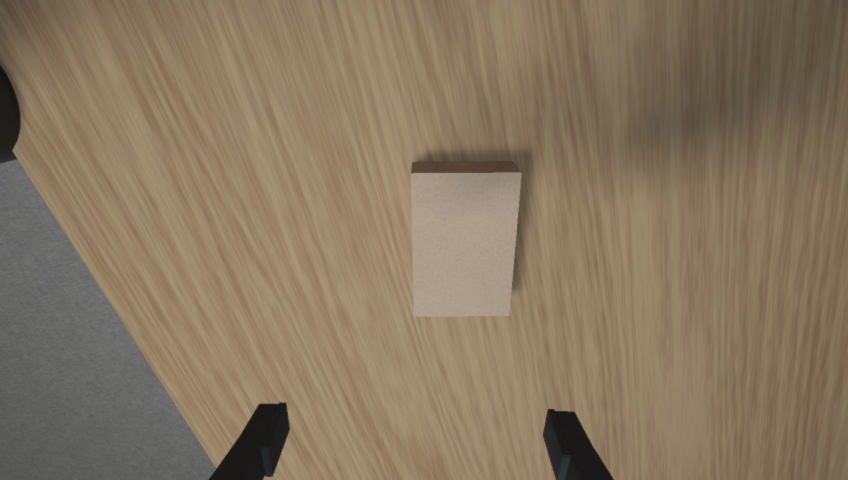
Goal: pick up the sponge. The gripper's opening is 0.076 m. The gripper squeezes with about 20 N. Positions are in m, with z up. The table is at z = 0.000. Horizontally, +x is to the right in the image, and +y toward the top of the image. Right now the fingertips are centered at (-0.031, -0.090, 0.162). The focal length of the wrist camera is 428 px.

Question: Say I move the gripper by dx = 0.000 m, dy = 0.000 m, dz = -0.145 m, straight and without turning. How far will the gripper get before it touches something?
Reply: About 0.136 m

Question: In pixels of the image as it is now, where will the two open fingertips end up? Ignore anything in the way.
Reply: (359, 228) and (484, 231)

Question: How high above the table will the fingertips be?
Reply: 0.017 m

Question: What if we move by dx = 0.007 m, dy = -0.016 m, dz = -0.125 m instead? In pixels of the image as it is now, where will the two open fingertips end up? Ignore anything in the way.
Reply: (368, 267) and (500, 270)

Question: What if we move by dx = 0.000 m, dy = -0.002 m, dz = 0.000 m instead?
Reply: (289, 420) and (543, 426)
